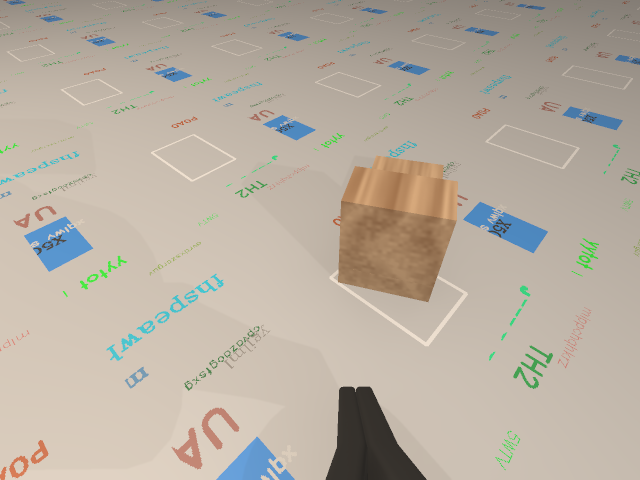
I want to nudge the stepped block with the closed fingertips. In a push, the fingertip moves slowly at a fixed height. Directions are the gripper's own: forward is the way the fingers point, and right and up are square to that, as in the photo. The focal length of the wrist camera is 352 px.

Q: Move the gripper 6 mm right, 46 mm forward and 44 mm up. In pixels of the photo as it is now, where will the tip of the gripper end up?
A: (358, 257)

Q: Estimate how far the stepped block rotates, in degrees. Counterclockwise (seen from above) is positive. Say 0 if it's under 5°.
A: -8
